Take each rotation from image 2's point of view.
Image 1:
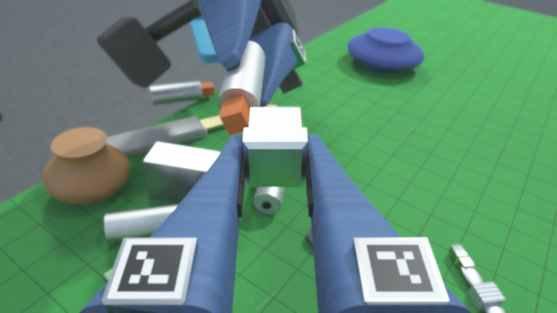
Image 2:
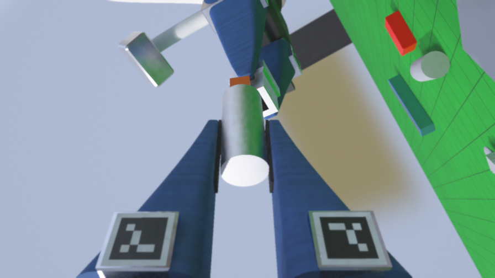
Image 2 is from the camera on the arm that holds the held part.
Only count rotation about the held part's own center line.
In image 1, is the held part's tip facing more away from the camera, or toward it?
Toward
